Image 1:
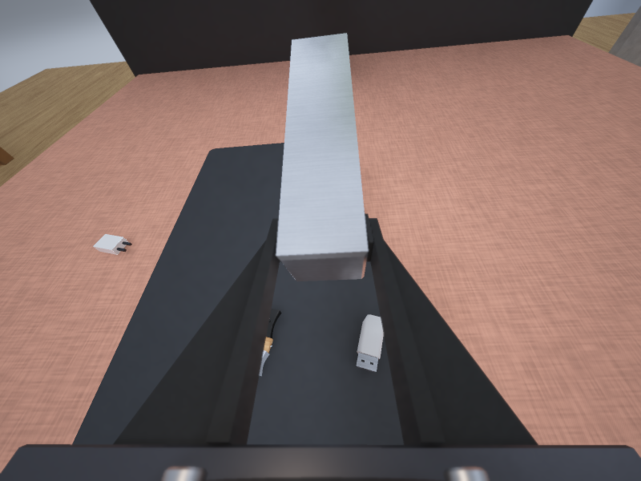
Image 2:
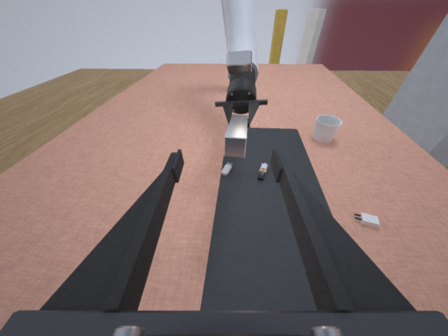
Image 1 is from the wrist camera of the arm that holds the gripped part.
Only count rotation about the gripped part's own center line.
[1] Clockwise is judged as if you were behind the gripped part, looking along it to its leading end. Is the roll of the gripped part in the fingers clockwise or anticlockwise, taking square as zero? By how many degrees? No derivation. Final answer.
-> anticlockwise, 5.6 deg
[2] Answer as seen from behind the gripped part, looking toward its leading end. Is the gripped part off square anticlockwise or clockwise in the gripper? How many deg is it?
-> anticlockwise, 5.6 deg
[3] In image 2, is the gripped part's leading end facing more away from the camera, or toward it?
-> toward
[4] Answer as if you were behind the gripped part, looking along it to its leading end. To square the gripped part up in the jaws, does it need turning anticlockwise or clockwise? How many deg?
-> clockwise, 5.6 deg
